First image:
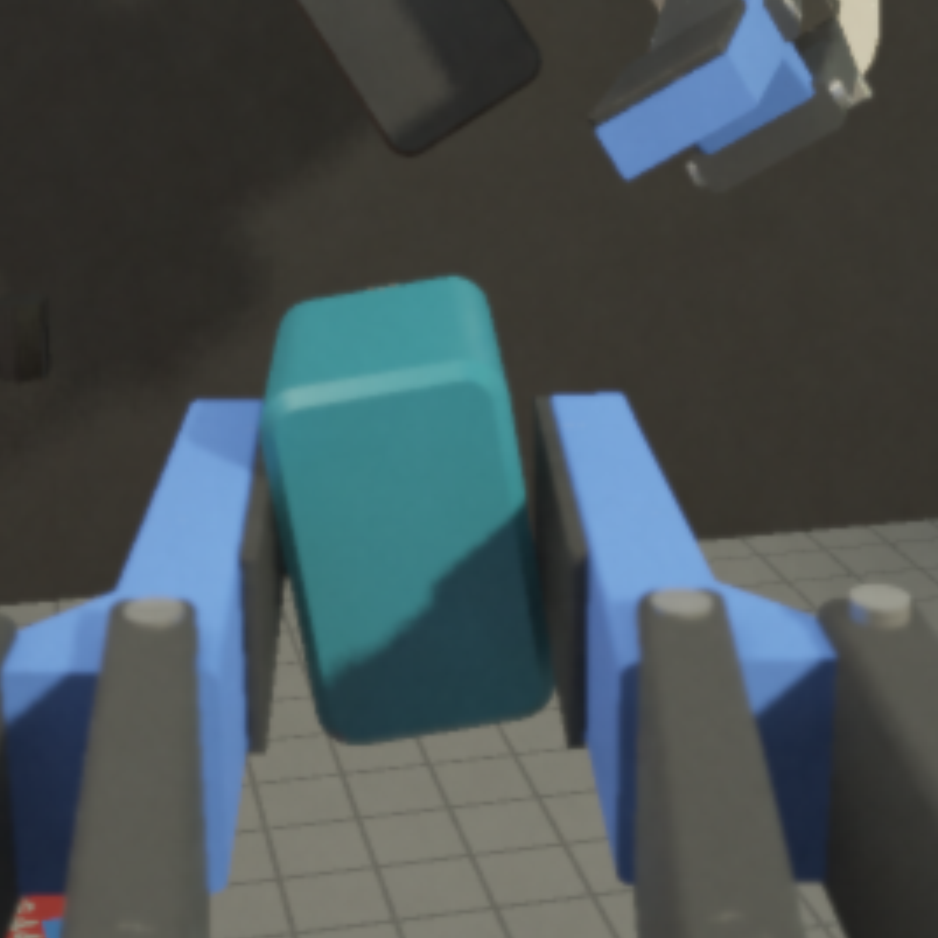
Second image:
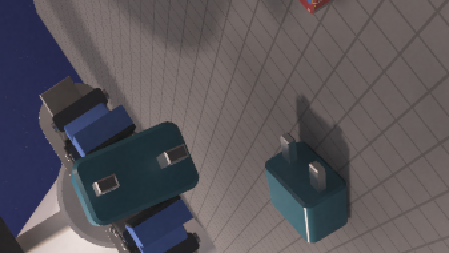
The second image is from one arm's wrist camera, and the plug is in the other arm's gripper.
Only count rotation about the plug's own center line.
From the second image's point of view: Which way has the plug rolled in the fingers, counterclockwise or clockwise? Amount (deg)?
clockwise, 9°

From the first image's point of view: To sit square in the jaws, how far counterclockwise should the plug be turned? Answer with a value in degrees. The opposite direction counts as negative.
-9

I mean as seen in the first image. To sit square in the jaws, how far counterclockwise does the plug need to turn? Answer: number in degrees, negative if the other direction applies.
-9

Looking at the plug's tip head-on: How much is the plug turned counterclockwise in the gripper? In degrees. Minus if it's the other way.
-9
